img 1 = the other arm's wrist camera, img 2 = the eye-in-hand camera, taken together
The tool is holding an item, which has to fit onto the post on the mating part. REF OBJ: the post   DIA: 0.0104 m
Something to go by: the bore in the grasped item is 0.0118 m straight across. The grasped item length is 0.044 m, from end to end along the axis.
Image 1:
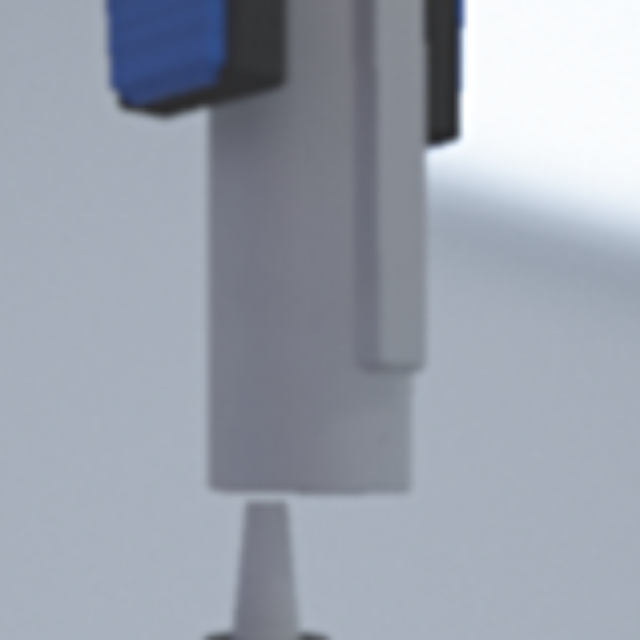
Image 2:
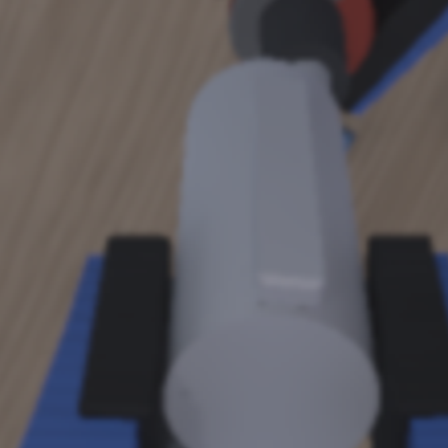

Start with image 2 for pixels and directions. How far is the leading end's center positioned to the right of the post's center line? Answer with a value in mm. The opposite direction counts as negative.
-4.9
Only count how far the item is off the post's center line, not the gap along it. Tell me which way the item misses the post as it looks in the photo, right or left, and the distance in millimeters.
Left, 4.9 millimeters
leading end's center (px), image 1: [310, 490]
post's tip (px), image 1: [266, 502]
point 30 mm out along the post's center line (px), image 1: [266, 103]
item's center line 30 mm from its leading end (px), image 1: [309, 106]
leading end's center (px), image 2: [264, 128]
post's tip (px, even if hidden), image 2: [311, 124]
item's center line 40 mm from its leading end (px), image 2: [270, 371]
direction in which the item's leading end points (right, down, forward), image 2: [0.02, -0.40, 0.92]
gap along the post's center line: 0.8 mm
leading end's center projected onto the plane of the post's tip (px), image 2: [264, 124]
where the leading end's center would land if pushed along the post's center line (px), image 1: [310, 500]
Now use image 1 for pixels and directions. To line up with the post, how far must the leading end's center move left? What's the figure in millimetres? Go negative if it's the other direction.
3.3
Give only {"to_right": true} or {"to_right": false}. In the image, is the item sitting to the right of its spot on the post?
{"to_right": true}
